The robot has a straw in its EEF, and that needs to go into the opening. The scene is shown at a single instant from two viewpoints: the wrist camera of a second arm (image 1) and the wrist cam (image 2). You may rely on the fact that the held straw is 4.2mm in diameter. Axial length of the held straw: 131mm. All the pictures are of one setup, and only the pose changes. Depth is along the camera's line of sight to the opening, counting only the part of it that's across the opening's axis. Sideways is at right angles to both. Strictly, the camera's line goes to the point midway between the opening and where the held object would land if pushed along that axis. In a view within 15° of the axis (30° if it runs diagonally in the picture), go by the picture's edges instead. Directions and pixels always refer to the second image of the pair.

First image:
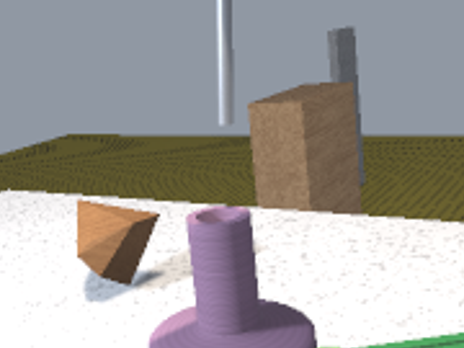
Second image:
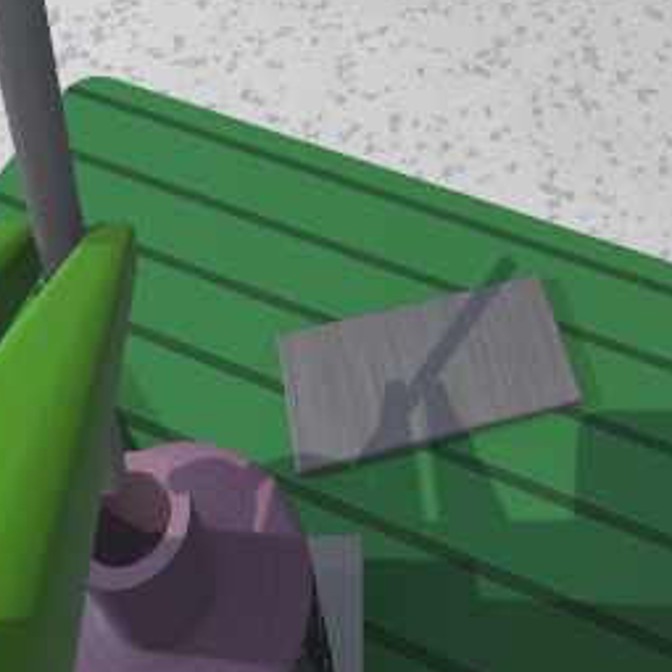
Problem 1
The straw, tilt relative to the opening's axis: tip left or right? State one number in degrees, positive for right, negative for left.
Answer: -6

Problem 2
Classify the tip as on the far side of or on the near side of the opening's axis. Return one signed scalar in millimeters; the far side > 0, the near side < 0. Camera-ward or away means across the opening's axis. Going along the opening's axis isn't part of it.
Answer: -4.8

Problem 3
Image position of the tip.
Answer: (109, 477)

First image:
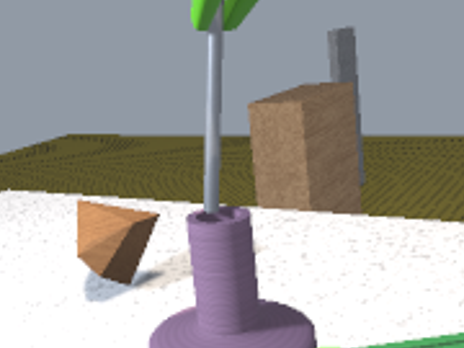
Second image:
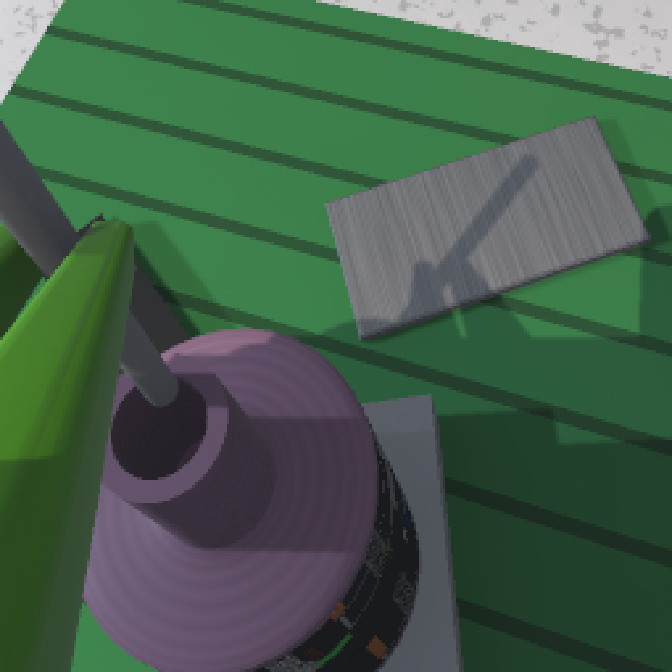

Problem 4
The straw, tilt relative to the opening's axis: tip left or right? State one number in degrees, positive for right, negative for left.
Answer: -6

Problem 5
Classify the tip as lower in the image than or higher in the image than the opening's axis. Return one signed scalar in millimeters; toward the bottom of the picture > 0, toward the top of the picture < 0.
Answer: -4.2

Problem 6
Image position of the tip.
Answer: (162, 389)

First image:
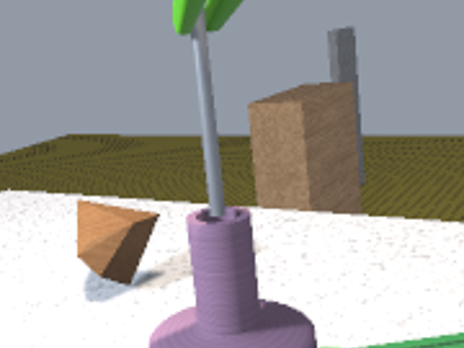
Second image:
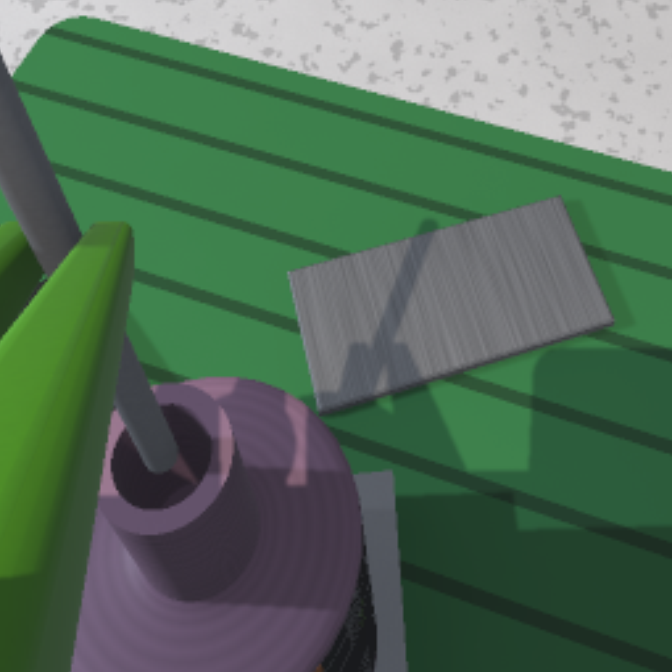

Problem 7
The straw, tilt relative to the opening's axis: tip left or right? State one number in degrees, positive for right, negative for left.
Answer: 0

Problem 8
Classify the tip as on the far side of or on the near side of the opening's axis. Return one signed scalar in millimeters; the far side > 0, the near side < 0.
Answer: 0.0

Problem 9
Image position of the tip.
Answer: (161, 455)

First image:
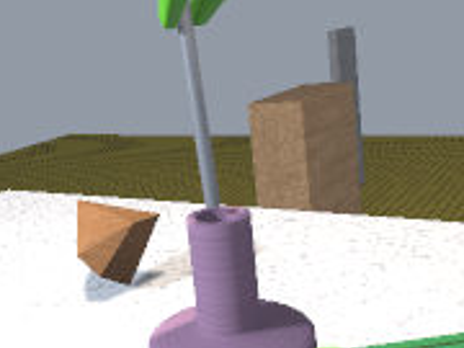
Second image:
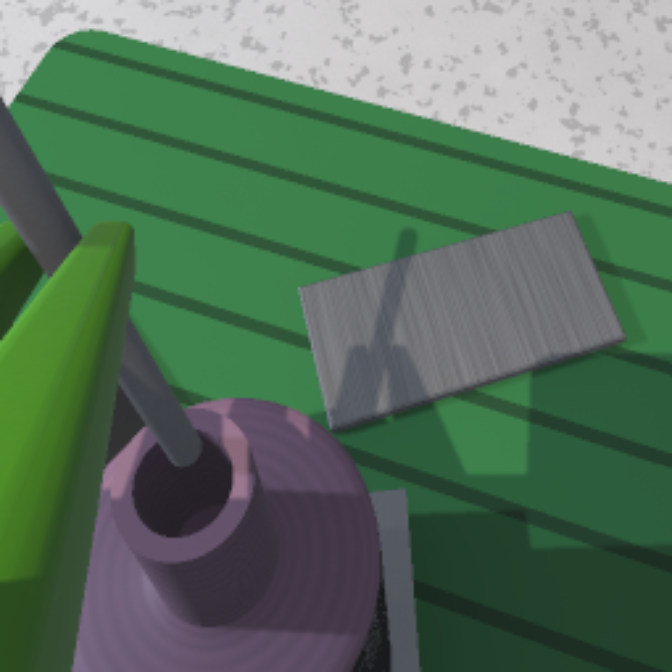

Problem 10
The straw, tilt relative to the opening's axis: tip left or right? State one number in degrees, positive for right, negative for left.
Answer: 3

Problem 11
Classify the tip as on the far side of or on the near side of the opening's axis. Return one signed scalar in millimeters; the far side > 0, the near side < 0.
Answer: 2.6

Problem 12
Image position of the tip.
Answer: (184, 448)

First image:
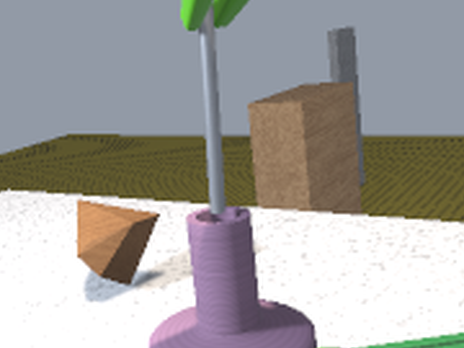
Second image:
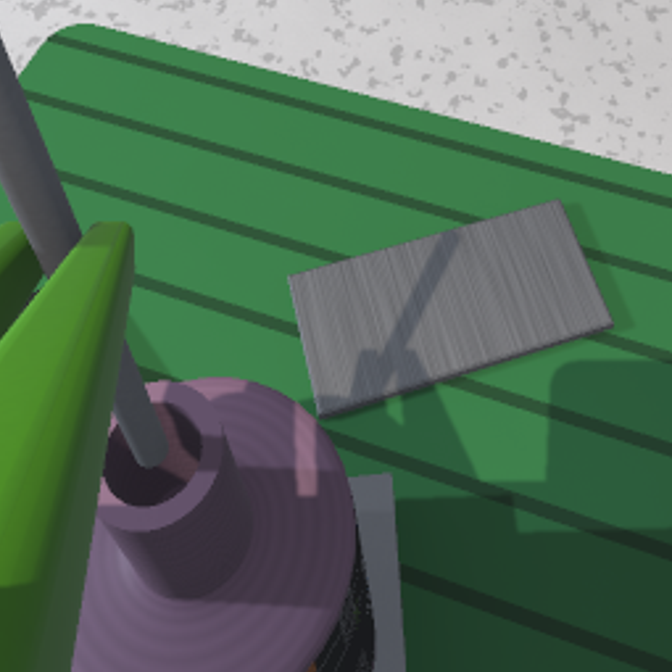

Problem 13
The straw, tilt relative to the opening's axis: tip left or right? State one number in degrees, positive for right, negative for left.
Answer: -1

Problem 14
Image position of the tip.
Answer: (151, 449)

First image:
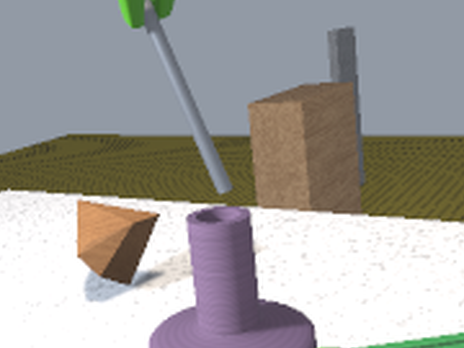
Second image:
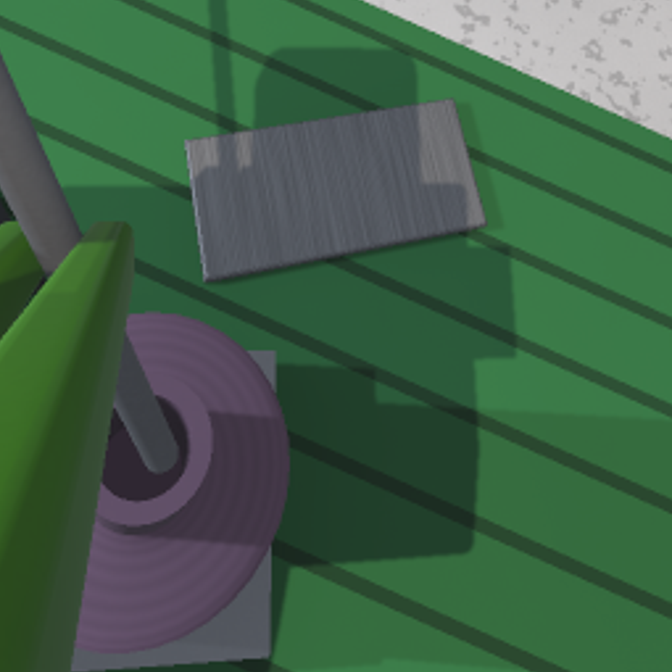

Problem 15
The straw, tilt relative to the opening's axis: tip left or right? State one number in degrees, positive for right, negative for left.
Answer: 13

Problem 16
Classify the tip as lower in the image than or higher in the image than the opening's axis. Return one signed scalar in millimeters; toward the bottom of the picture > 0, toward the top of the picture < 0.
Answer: 1.5

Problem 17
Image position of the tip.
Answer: (161, 455)
